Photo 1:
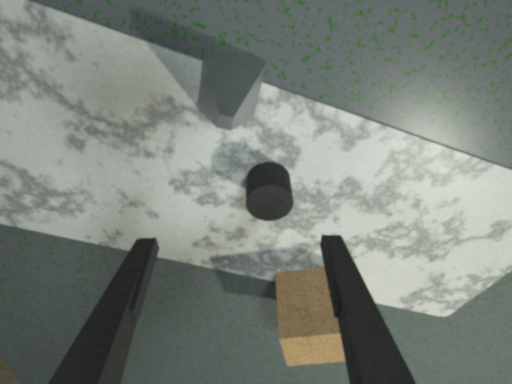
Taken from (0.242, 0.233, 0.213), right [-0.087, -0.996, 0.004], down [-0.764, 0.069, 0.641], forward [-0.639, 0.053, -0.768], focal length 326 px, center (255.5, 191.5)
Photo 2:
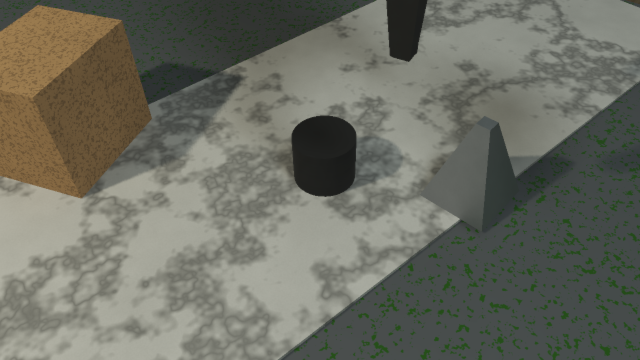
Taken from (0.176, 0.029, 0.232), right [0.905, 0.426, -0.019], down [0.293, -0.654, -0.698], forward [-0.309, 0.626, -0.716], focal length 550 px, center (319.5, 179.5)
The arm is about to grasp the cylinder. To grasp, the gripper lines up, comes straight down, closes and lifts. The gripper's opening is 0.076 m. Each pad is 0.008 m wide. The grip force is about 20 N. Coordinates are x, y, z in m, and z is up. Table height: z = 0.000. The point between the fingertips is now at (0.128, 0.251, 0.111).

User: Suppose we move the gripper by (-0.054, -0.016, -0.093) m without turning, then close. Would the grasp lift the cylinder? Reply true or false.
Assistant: true

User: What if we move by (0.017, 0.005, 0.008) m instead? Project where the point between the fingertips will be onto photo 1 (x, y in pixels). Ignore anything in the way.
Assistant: (220, 230)

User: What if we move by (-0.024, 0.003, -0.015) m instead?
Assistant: (239, 250)
